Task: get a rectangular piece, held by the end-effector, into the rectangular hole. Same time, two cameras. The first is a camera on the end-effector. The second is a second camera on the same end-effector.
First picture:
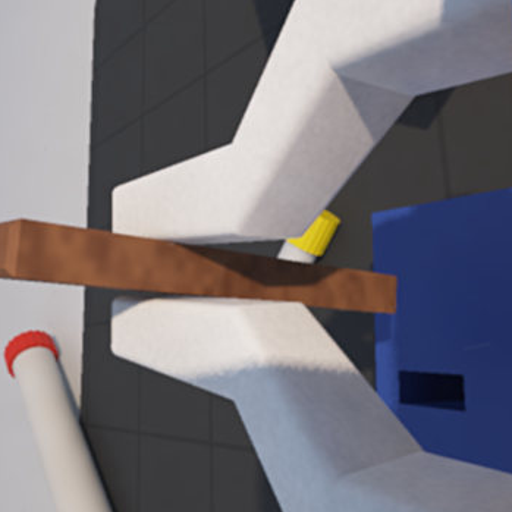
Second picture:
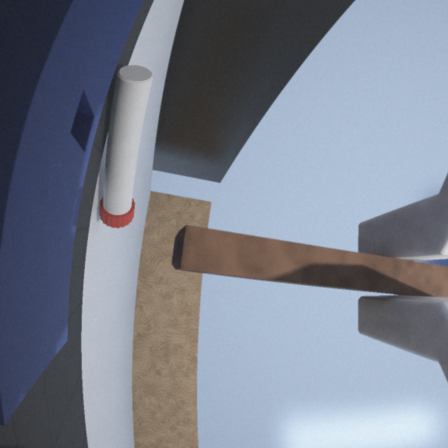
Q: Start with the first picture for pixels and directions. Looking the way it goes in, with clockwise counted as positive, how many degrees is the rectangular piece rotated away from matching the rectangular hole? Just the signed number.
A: +4
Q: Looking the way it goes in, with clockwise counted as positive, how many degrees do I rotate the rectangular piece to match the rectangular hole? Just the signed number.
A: -4
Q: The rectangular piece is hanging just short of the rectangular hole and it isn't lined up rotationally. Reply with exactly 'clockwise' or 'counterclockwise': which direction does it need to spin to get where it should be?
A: counterclockwise
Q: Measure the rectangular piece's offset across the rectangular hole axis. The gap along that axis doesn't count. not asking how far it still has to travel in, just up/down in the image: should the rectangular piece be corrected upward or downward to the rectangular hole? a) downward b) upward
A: a
